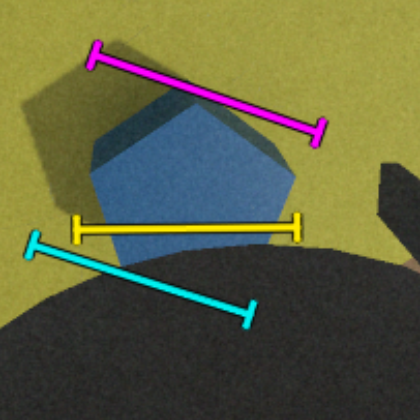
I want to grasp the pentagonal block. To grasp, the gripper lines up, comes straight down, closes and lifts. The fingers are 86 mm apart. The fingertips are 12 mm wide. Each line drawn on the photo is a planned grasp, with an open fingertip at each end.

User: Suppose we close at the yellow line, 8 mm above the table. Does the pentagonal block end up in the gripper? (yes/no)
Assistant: yes
